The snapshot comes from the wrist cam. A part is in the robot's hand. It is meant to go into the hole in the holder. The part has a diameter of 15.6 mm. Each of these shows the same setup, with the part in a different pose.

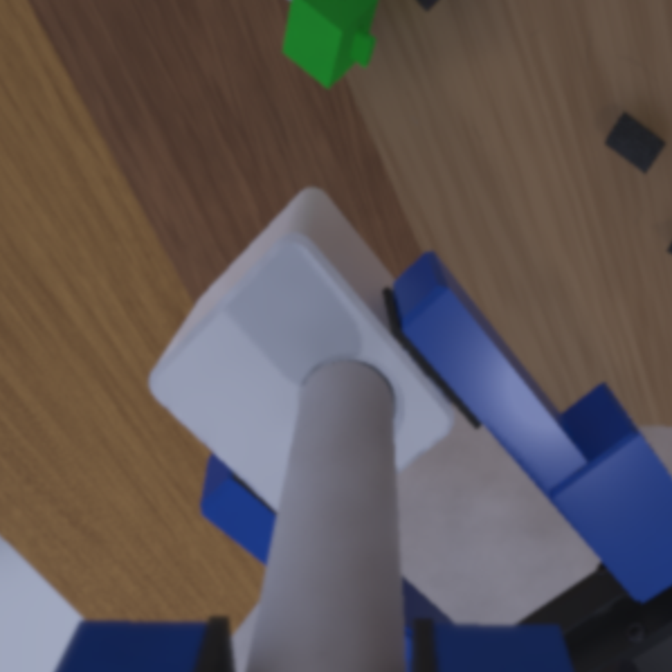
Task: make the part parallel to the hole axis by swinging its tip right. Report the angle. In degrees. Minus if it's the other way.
0
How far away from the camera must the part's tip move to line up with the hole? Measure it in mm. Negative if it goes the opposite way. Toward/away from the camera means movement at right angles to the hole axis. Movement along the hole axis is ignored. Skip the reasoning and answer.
4.5
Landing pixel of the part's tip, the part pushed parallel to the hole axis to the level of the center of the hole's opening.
(348, 383)

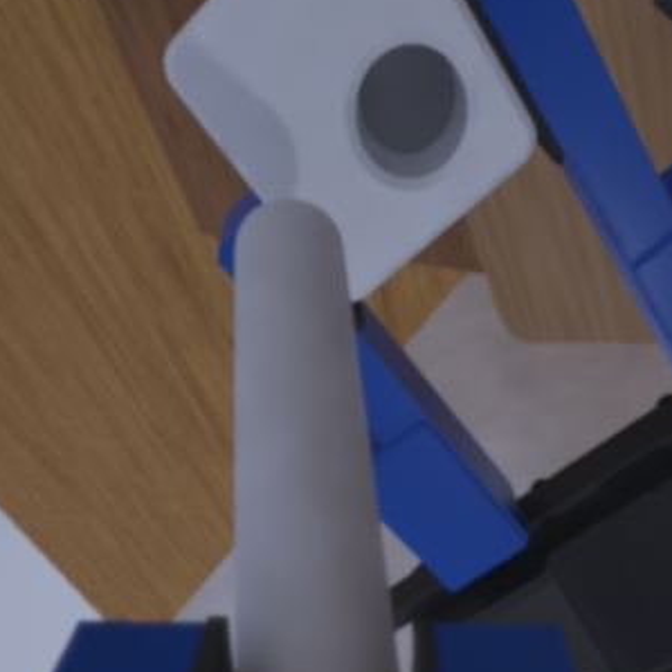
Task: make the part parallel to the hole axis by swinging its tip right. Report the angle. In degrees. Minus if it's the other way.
5
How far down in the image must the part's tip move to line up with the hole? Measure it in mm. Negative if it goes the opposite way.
-14.8
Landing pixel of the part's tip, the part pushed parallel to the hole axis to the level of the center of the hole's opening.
(298, 226)

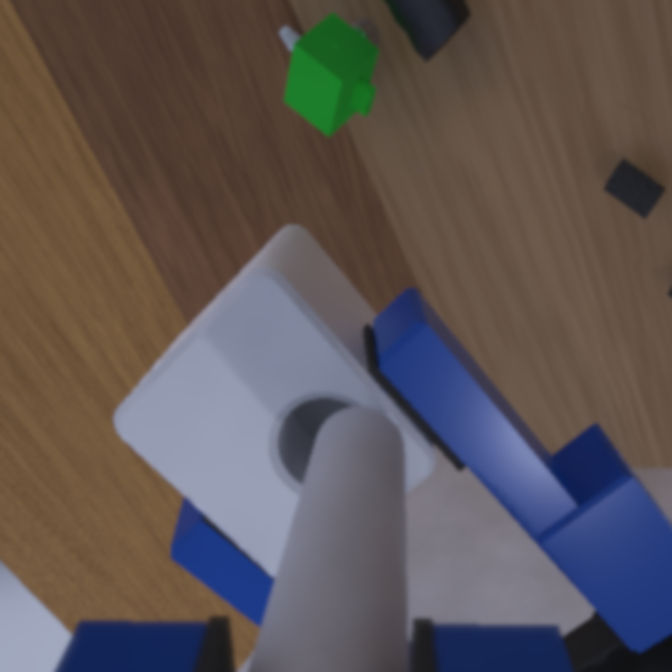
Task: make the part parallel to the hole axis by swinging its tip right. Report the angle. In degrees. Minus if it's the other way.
-1
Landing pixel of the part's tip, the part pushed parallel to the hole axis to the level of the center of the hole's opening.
(360, 451)

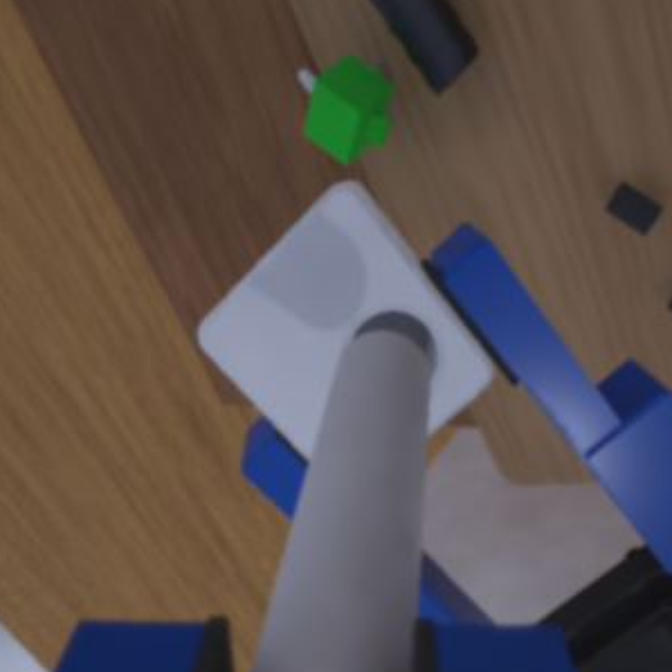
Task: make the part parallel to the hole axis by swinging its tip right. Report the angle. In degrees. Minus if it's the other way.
-4
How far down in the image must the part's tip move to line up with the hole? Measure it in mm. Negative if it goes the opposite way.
1.3
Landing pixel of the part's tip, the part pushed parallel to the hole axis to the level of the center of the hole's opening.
(381, 353)
